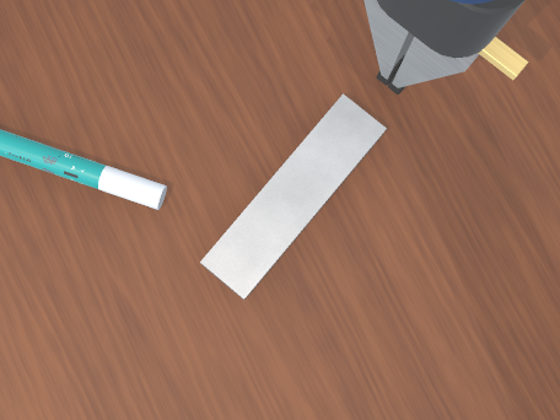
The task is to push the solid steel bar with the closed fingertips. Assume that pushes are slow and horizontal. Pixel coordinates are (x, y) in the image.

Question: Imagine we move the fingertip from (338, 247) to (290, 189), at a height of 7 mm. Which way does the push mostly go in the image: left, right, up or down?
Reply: up

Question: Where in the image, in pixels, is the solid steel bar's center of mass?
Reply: (294, 196)

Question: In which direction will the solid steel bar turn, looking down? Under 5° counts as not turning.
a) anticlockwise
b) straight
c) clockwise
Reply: b
